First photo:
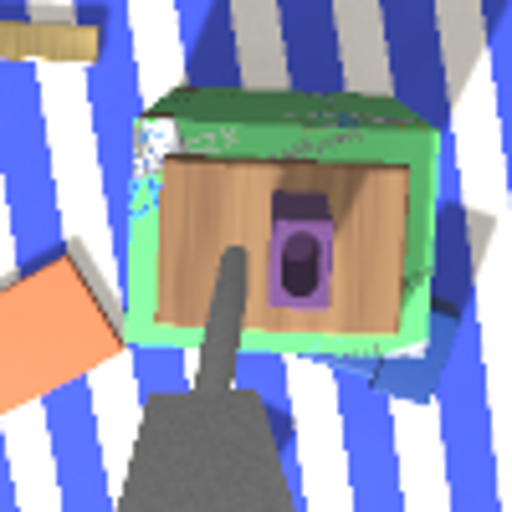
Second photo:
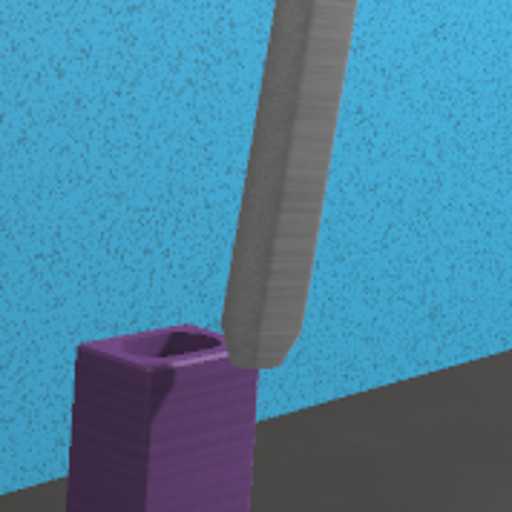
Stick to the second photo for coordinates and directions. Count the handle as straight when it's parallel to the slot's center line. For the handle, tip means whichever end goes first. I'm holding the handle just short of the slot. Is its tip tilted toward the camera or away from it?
Toward the camera.
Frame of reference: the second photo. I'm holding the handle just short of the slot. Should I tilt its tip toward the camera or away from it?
Away from the camera.
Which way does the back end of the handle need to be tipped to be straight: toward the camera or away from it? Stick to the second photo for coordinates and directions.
The back end needs to be tipped toward the camera.
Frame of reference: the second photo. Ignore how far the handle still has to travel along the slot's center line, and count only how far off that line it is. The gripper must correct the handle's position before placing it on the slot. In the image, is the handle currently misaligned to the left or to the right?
To the right
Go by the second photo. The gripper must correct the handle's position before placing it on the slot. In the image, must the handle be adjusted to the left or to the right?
To the left
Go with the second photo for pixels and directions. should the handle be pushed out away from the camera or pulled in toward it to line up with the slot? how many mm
pushed out away from the camera, 8.0 mm
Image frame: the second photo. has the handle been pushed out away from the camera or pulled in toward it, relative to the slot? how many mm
pulled in toward the camera, 8.0 mm
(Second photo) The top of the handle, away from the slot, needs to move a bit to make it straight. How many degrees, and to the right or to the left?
6° to the left
